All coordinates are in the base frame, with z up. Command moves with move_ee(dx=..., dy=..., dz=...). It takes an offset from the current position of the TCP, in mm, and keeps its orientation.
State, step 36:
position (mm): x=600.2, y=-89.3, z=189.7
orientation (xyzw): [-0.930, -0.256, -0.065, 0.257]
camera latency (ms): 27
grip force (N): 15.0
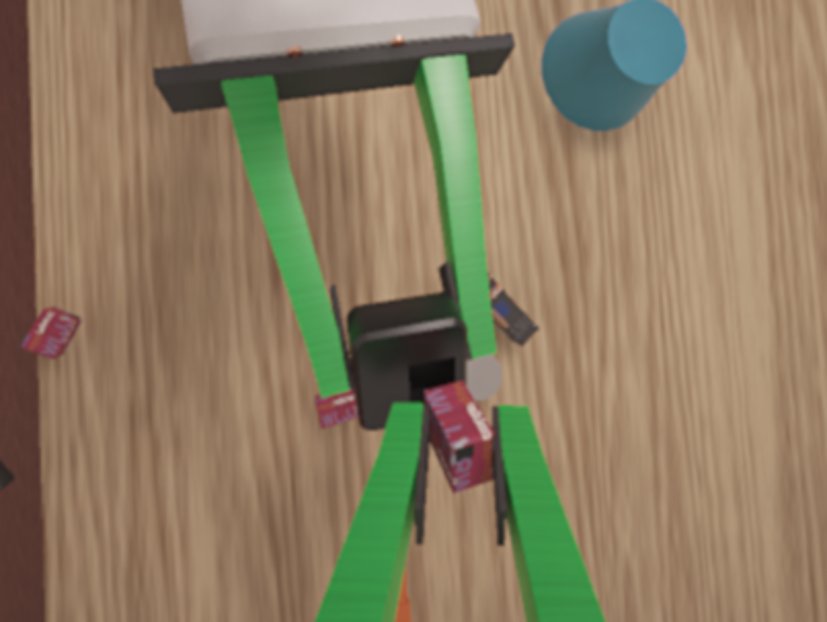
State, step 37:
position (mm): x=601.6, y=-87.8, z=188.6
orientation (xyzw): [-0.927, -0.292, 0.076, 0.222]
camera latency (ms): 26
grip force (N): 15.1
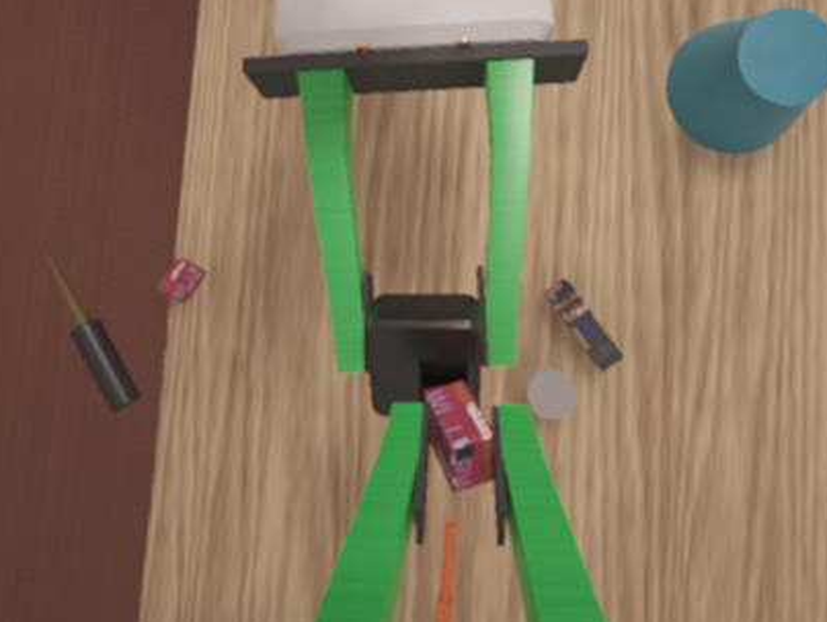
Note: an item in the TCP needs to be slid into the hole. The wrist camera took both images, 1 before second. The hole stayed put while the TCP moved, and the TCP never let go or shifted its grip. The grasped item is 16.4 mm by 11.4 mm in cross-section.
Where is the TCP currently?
x=601.6, y=-87.8, z=188.6

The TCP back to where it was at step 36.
move_ee(dx=-1.4, dy=-1.5, dz=1.1)
